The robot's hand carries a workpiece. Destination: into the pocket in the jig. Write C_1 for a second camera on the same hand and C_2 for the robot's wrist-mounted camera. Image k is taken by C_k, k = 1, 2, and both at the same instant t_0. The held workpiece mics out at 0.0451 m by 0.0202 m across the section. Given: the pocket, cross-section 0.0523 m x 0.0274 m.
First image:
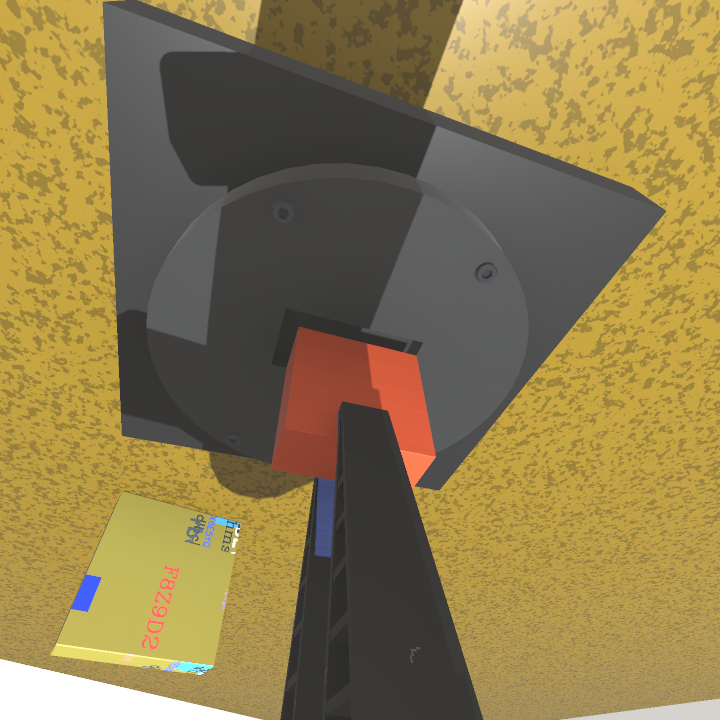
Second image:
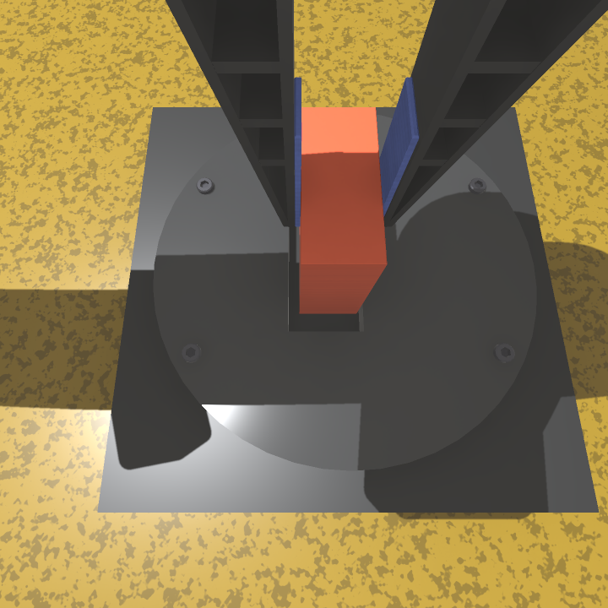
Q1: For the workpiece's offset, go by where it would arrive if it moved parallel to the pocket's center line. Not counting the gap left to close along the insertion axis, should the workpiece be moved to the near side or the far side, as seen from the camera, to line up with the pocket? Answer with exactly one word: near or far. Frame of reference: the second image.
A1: near
